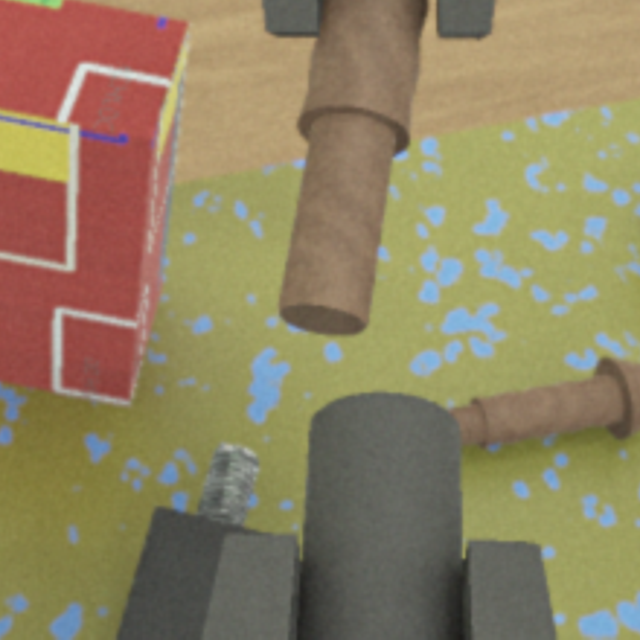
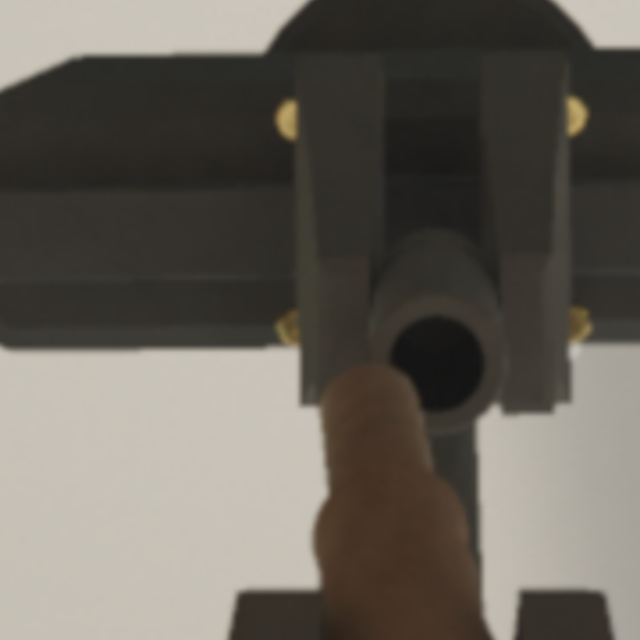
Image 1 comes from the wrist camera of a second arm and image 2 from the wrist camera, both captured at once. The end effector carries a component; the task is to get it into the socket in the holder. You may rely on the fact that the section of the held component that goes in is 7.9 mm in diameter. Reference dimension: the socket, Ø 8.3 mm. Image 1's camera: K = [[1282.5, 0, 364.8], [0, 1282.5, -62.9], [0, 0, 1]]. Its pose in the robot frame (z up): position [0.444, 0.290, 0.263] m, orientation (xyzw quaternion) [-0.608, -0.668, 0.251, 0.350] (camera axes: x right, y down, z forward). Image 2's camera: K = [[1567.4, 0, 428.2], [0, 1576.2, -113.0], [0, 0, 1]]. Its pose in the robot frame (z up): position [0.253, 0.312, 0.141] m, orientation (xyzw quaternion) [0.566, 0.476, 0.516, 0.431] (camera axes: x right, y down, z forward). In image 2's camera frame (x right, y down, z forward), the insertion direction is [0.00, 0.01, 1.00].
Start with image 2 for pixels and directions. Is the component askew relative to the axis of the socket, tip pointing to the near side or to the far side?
Near side

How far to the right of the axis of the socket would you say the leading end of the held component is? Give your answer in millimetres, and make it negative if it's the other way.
-5.5

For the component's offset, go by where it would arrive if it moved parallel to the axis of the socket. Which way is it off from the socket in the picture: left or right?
Left

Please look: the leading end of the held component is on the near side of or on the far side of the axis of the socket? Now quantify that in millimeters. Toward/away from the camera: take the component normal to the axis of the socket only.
Far side, 1.2 mm

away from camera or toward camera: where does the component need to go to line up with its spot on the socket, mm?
toward camera, 1.2 mm

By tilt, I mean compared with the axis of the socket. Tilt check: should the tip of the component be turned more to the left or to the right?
right
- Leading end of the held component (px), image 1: [322, 320]
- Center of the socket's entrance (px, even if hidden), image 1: [384, 424]
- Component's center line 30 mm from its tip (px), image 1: [371, 23]
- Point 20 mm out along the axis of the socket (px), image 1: [389, 213]
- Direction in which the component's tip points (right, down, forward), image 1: [-0.14, 0.81, -0.57]
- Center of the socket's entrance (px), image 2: [436, 363]
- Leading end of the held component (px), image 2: [368, 408]
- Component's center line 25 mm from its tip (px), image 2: [399, 599]
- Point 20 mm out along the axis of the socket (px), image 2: [439, 445]
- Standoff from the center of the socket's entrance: 8.5 mm
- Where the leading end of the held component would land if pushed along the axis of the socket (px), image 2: [372, 375]
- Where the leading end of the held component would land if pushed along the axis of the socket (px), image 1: [316, 417]

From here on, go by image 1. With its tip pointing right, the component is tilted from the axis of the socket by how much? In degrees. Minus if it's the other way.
-6

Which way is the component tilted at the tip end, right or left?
Left
